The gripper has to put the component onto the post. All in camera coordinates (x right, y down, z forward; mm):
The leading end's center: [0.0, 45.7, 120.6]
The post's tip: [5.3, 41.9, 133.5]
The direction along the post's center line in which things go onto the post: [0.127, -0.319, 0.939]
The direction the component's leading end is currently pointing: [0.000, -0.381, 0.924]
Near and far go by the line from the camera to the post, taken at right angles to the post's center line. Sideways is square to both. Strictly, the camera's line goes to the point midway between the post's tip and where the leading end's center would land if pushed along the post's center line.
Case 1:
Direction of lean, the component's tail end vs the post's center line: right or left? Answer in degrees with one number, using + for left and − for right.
-8

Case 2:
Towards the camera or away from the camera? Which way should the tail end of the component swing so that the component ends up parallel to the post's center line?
towards

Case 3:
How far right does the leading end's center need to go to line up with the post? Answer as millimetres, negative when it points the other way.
3.6

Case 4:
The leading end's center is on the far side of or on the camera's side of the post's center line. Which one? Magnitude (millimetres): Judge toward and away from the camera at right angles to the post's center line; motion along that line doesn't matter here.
0.0 mm
